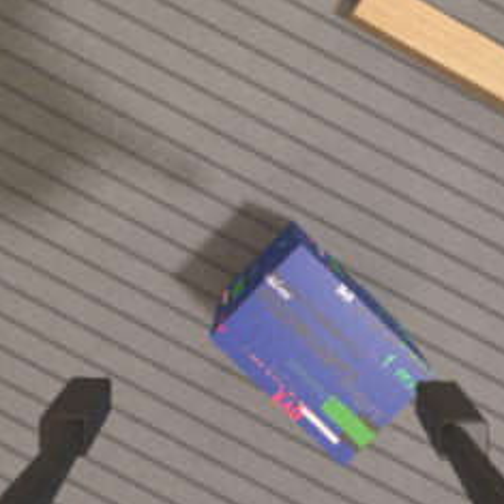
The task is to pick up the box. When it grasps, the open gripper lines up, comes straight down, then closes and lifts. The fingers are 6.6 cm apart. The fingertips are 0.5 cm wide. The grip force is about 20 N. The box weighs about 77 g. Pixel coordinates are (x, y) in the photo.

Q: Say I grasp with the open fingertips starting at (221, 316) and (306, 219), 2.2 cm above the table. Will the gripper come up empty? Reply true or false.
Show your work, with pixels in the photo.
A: Way in: clear.
The fingers overlap it by 4.4 cm from their tips.
Width at the pads: 5.6 cm
Once gripped, the pads press on it head-on.
Weight: about 77 g
Center of mass: (315, 329), 4.0 cm horizontally from the middle of where it's gripped
The pads can hold that.
Answer: false
